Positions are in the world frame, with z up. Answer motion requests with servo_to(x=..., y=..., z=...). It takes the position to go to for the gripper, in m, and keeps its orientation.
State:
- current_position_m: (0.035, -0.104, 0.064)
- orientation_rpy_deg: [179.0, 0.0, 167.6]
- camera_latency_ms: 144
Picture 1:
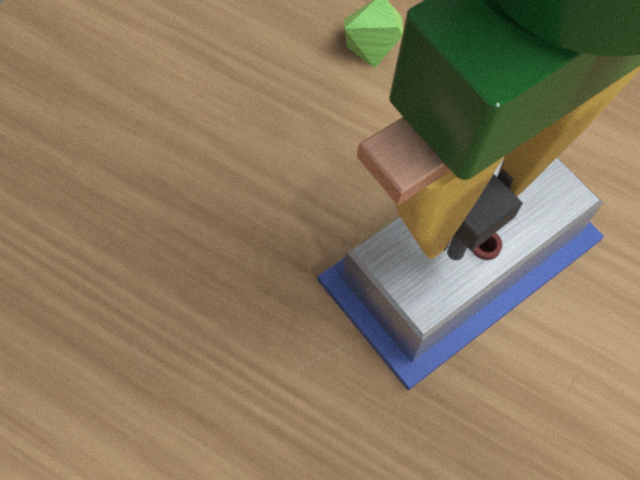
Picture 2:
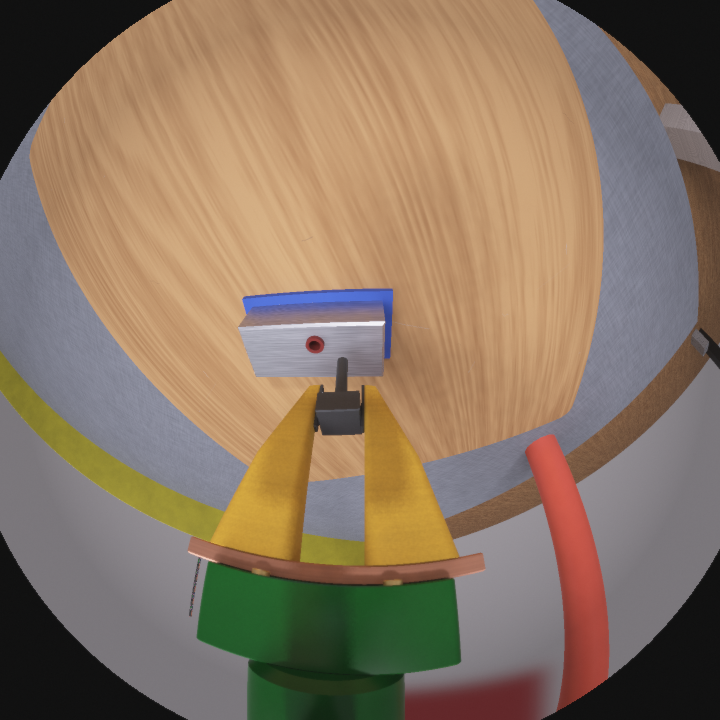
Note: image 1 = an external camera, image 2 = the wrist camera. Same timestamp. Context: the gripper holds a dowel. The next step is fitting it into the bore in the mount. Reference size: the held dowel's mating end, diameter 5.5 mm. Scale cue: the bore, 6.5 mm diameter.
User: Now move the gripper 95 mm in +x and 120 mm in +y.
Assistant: servo_to(x=0.130, y=0.016, z=0.064)
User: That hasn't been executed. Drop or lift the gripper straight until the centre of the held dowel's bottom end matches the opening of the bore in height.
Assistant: servo_to(x=0.035, y=-0.104, z=0.052)
